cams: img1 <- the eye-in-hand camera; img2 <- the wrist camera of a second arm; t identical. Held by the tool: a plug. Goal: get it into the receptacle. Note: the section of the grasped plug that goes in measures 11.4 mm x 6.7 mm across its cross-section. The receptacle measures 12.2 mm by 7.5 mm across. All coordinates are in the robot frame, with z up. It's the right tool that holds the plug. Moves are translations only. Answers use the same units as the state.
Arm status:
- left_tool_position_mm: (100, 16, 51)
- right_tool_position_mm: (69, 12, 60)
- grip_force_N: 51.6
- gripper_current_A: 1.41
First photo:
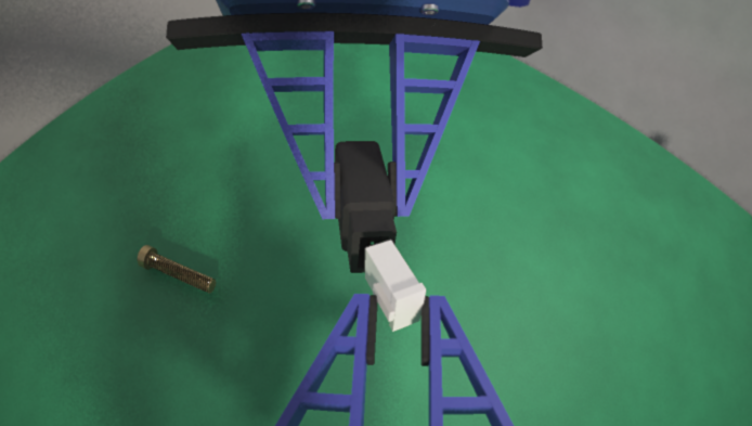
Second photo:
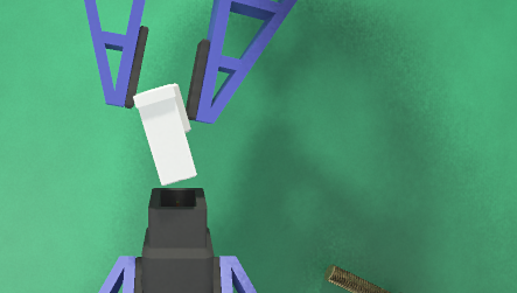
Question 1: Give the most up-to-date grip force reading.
51.6 N
